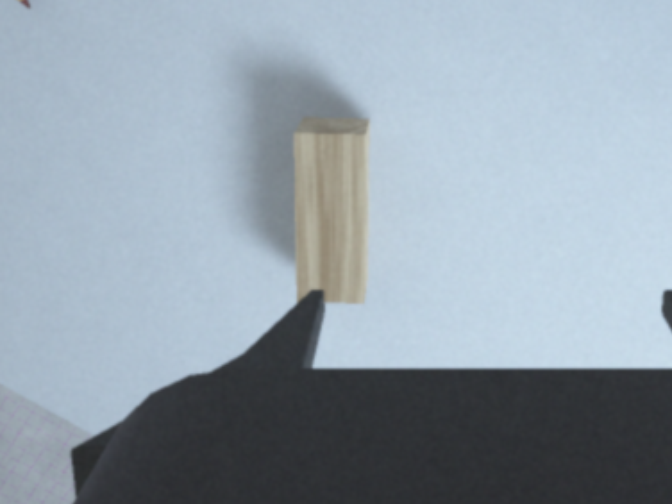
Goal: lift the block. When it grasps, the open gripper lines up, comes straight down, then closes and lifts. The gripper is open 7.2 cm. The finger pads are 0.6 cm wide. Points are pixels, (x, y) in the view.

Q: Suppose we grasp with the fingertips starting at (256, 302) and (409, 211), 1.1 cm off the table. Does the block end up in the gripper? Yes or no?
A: Yes
